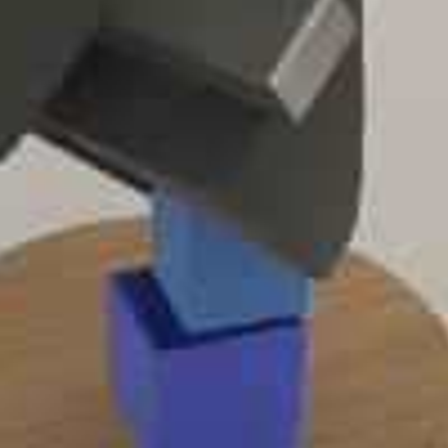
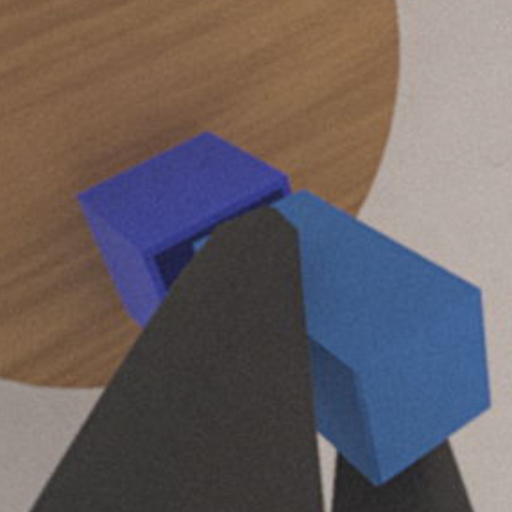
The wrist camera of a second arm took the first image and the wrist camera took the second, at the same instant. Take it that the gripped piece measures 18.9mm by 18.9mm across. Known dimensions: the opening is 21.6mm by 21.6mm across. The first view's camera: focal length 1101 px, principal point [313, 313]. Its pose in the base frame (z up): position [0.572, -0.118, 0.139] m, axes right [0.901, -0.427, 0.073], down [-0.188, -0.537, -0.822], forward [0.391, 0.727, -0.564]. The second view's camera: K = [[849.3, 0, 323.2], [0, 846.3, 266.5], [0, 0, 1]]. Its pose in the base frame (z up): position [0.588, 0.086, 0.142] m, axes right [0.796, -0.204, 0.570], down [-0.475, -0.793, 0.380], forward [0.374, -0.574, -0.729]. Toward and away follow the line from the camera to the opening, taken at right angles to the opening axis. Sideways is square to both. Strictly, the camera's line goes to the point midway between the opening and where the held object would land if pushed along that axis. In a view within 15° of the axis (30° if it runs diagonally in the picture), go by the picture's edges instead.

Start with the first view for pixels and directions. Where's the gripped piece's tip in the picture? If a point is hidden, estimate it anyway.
[227, 292]

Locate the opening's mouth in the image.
[203, 298]

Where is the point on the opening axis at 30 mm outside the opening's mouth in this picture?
[207, 120]

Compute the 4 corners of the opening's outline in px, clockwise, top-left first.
[115, 275], [241, 252], [295, 323], [159, 351]

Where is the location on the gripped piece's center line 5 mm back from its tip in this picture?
[228, 265]

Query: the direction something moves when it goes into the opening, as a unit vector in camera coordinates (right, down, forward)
[-0.07, 0.82, 0.56]

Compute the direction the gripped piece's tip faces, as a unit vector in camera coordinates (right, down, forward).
[-0.07, 0.82, 0.56]

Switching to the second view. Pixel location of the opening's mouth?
[239, 280]

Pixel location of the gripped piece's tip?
[262, 267]

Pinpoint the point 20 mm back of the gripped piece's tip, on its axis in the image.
[340, 324]

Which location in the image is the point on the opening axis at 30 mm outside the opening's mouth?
[361, 376]

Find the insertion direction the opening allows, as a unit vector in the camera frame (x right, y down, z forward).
[-0.57, -0.38, 0.73]

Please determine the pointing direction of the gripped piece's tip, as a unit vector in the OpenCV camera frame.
[-0.57, -0.38, 0.73]

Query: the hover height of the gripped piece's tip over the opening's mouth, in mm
0.1

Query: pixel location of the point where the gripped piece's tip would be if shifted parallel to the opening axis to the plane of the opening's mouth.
[261, 266]

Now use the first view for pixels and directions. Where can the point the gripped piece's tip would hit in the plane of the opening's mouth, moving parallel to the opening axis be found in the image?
[227, 293]

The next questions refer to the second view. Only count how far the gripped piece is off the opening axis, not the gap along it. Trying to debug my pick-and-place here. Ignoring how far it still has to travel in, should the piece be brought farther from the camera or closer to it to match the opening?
Closer

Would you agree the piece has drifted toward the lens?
No

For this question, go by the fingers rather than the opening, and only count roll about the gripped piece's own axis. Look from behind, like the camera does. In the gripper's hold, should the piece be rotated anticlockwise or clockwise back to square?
It should be rotated anticlockwise by 28 degrees.

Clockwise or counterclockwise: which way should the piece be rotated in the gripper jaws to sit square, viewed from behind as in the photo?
Counterclockwise

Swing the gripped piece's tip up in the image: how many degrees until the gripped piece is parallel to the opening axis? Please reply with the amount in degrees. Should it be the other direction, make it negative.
0

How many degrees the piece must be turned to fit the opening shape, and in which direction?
2° counterclockwise

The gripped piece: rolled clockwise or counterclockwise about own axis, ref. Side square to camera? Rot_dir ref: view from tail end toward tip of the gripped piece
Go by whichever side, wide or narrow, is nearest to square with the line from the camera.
clockwise

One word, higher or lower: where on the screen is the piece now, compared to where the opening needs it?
higher

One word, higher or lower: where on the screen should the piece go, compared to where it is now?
lower

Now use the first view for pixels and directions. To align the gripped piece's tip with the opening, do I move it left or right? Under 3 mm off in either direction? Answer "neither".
left

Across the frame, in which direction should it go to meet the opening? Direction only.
left
